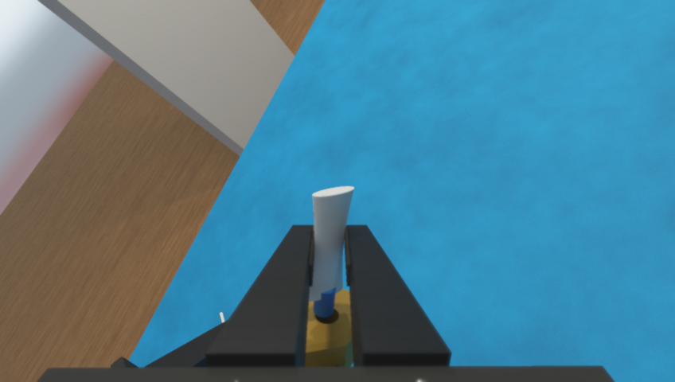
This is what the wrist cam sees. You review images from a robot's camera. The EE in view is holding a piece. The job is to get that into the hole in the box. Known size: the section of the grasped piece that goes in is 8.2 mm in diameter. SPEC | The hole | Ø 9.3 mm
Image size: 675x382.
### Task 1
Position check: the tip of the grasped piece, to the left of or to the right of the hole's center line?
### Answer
Left
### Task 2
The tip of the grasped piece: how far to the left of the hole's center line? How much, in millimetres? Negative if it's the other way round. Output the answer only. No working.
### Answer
+2
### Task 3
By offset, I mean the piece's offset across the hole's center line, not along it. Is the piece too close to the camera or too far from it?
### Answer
Too far
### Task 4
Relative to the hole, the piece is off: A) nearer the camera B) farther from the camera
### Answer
B
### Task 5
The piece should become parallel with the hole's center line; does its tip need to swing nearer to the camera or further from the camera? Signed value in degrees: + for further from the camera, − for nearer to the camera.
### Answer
+1
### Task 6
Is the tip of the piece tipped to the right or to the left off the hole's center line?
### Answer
Left
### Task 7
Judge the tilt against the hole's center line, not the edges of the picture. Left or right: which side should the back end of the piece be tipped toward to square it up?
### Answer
Left
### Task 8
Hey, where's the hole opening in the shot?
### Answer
(327, 315)
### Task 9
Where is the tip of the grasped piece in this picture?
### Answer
(323, 310)
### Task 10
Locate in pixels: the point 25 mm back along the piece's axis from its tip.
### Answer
(328, 256)
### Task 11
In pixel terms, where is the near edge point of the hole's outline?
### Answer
(327, 324)
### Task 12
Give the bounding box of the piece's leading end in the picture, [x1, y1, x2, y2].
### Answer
[313, 303, 333, 317]
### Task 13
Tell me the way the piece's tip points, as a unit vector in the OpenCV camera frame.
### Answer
[-0.09, 0.92, 0.39]
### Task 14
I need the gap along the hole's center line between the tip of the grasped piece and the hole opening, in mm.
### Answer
1 mm
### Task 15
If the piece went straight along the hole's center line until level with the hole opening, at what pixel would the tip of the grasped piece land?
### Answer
(323, 312)
